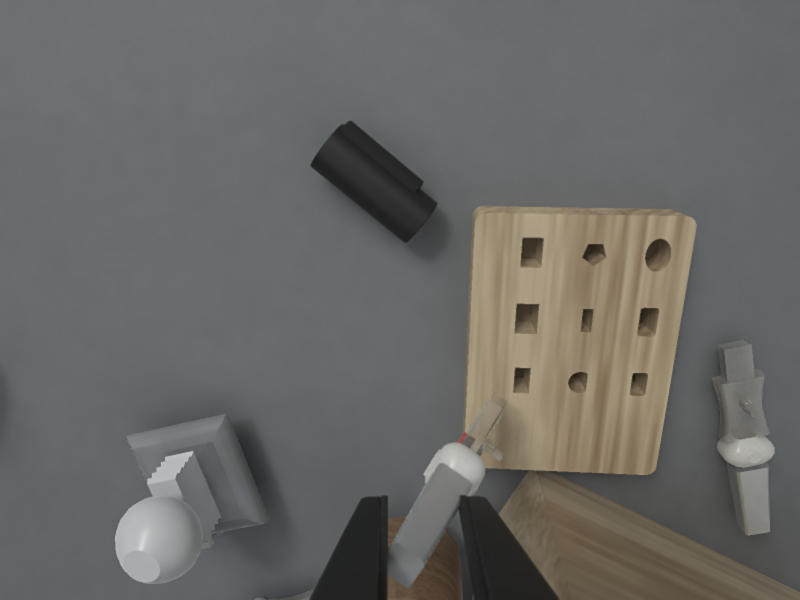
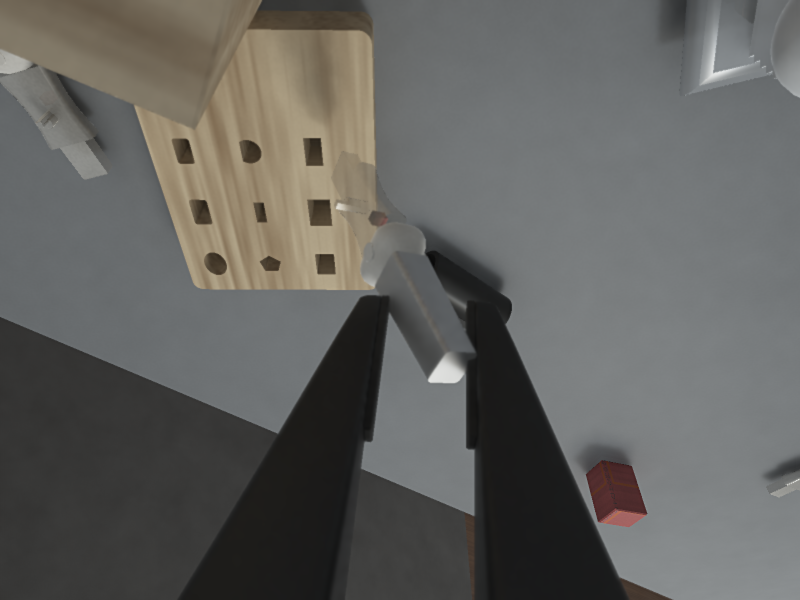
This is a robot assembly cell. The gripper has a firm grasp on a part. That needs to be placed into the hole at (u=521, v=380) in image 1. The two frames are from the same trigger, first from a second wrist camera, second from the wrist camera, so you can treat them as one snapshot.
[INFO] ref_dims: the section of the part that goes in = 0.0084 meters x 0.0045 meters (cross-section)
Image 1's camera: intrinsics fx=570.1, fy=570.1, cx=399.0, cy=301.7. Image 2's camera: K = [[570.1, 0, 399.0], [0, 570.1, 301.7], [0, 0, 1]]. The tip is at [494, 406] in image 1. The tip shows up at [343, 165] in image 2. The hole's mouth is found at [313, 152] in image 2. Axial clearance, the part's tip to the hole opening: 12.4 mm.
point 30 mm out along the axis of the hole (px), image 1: [537, 428]
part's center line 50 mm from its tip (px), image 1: [439, 500]
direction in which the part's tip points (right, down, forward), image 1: [0.40, -0.27, 0.88]
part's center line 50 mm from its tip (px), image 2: [410, 289]
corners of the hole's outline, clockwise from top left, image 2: [302, 137], [320, 137], [323, 166], [306, 166]
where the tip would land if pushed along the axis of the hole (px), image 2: [346, 142]
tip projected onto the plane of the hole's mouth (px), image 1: [491, 388]
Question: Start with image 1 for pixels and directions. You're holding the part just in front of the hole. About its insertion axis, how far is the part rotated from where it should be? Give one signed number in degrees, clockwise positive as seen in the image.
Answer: +26°
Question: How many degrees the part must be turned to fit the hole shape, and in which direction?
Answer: 26° counterclockwise
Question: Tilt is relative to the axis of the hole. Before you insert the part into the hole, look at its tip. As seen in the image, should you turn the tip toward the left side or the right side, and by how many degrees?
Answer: The left side, 19 degrees
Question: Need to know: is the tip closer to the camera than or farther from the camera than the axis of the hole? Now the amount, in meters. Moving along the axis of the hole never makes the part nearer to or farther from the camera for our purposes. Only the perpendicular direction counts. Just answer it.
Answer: 0.000 m
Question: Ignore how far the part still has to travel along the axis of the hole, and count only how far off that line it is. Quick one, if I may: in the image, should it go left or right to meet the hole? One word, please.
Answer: right
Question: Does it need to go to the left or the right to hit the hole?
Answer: right
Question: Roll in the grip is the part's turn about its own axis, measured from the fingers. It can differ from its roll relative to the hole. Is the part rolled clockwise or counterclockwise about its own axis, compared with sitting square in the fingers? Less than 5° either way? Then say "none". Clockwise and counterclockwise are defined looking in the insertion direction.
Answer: clockwise
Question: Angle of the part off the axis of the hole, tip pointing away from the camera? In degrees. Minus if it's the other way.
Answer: 6
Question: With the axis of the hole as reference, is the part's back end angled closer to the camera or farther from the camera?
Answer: closer
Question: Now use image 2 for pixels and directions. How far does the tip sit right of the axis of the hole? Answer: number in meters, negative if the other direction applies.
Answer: 0.009
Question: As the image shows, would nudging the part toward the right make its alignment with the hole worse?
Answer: Yes
